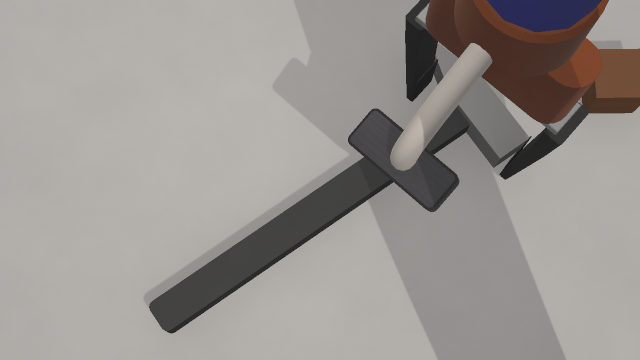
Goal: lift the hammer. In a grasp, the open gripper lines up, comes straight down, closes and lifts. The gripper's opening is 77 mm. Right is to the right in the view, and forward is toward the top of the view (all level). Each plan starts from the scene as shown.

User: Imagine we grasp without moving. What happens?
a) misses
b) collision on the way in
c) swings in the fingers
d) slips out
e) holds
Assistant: e

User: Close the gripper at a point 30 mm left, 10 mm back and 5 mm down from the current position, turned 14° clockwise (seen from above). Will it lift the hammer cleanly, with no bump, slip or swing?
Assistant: Yes

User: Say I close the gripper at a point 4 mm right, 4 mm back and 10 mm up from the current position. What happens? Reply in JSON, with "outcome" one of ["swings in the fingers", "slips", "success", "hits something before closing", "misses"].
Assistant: {"outcome": "slips"}

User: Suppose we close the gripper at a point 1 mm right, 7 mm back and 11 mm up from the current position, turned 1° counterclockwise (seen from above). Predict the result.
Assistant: It slips out as the fingers close.

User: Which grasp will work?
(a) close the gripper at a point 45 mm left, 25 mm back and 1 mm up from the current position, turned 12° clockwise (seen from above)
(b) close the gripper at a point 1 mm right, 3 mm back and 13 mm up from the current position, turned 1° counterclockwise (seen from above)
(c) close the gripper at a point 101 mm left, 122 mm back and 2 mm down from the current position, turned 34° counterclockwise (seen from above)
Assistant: (a)

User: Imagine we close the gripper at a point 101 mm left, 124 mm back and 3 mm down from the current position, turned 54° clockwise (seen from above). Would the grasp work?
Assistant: No

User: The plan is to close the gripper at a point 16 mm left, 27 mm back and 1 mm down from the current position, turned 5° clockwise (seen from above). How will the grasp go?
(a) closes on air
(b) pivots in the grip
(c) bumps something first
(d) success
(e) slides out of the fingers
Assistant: d
